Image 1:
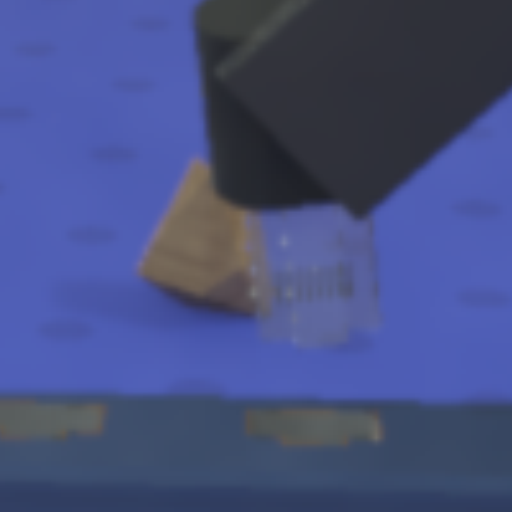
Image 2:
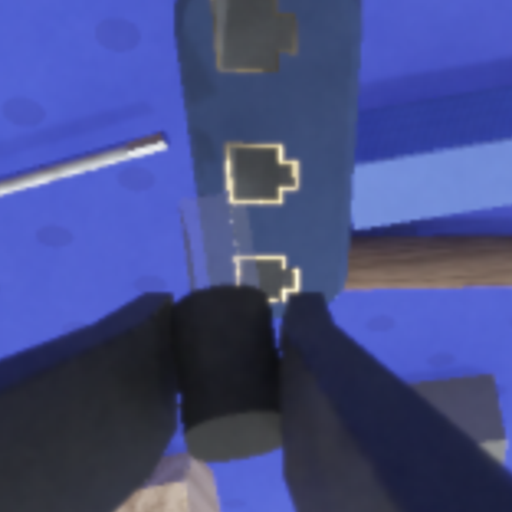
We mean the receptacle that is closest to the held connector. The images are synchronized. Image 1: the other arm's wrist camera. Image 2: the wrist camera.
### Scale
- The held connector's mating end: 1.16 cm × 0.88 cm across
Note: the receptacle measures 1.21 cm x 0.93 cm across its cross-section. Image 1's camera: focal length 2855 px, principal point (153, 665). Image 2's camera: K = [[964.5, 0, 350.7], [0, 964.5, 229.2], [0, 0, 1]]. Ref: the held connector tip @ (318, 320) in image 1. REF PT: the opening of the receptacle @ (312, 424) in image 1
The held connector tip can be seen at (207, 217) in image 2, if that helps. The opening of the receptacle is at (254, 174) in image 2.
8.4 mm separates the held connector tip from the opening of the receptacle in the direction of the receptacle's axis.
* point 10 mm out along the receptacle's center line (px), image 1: (317, 323)
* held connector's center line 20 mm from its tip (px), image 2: (226, 347)
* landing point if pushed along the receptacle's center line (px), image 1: (314, 403)
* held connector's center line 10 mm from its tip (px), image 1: (309, 227)
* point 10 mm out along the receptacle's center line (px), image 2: (250, 228)

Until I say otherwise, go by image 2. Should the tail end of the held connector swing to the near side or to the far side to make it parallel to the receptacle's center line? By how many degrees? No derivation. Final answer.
6° to the near side

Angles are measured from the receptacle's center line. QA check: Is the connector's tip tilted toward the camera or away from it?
The tip is tilted 6° toward the camera.

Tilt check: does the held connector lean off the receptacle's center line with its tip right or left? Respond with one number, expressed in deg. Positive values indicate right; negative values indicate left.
-12

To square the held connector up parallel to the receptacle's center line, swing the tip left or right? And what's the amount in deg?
12° right

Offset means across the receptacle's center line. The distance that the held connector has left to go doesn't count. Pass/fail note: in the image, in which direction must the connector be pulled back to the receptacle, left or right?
Right

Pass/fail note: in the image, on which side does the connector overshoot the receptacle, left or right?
Left
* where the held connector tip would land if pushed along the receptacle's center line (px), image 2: (212, 171)
